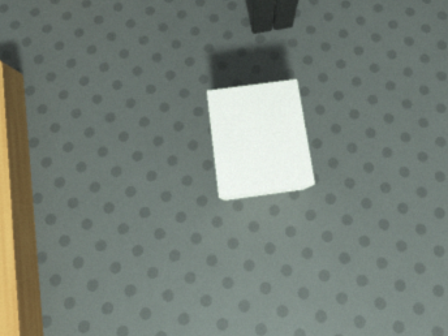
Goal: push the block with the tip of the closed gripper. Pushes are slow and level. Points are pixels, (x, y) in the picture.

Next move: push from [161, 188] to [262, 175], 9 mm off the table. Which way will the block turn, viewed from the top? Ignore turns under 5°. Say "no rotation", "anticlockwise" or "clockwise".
anticlockwise
